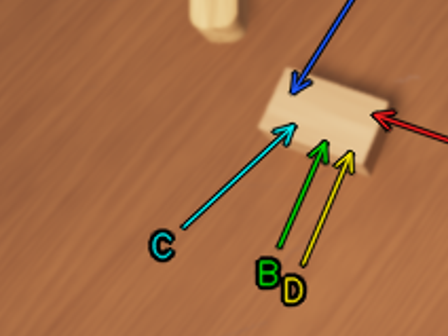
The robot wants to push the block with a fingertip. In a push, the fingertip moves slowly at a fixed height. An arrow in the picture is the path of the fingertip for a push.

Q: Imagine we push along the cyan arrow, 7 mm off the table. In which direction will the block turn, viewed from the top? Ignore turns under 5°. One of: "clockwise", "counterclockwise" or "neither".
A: clockwise
